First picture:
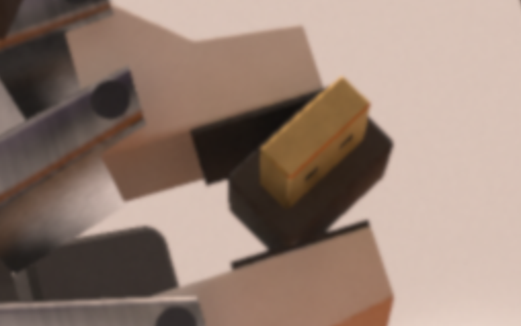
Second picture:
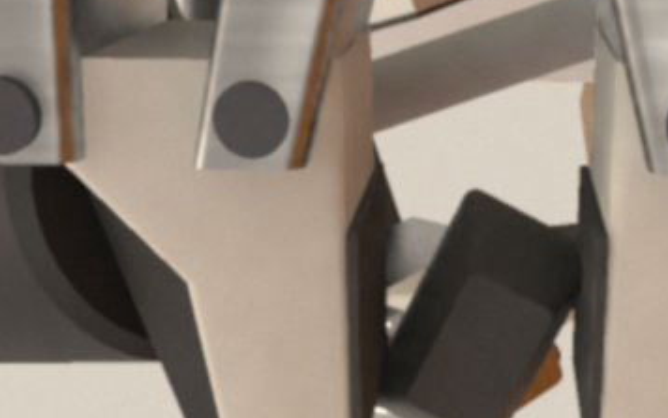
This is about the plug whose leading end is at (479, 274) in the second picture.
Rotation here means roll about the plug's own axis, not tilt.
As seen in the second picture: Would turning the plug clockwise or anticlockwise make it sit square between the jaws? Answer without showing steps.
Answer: anticlockwise
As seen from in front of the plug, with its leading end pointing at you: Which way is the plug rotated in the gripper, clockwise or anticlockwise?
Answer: anticlockwise
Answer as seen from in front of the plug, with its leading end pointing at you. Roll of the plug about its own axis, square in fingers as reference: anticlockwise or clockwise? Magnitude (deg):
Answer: 27° anticlockwise
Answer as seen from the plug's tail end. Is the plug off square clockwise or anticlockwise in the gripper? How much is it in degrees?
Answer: 27° clockwise
